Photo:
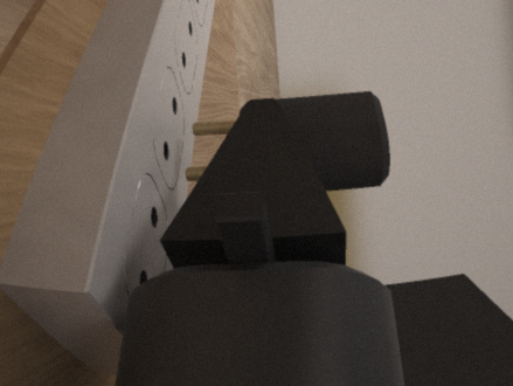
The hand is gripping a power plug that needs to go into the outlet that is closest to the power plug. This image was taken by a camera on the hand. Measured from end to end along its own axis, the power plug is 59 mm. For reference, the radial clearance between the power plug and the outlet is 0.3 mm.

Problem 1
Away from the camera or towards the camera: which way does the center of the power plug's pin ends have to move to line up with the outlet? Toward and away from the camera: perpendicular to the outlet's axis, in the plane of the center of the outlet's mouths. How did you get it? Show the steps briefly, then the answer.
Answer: Tip at (190, 150), outlet at (170, 127)
Gap along the axis ≈ 4.3 mm
Pushed straight in, it lands at (176, 151)
Its miss has a component of 4.7 px away from the camera
Scale that way ≈ 0.83 px/mm
Offset = 4.7 / 0.83 = 5.7 mm
Answer: Towards
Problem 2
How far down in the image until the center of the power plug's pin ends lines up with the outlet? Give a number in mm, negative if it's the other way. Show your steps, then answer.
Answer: Tip at (190, 150), outlet at (170, 127)
Gap along the axis ≈ 4.3 mm
Pushed straight in, it lands at (176, 151)
Its miss has a component of 24.2 px down in the image
Scale that way ≈ 3.24 px/mm
Offset = 24.2 / 3.24 = 7.5 mm
Answer: -7.5
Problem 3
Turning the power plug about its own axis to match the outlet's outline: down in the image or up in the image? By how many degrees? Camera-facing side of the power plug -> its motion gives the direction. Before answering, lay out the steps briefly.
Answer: Across its tip, its midline runs from (185, 179) to (194, 124)
Matched to the outlet, that would run from (186, 180) to (193, 124)
So it's rolled about 1° up in the image
Answer: Down, 1 deg
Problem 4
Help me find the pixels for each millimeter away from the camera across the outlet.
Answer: 0.9
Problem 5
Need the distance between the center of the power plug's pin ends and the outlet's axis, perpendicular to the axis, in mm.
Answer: 9.4 mm
